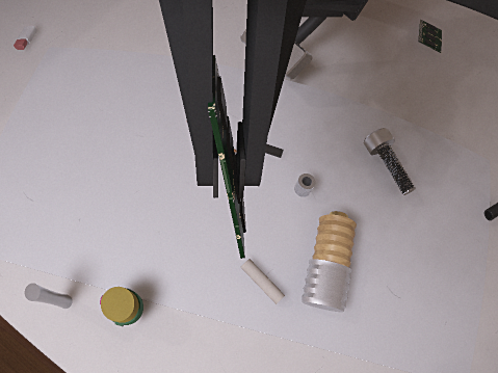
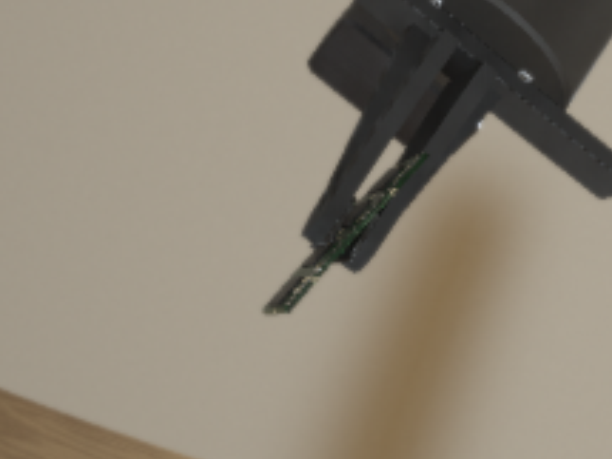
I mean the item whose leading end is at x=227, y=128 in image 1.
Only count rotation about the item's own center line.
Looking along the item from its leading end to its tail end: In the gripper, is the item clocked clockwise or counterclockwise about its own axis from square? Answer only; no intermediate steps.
clockwise
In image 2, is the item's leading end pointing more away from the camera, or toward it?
toward
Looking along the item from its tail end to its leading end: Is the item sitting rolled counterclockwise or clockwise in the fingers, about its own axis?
counterclockwise
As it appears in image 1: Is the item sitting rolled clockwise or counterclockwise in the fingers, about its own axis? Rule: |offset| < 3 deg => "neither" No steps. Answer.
counterclockwise
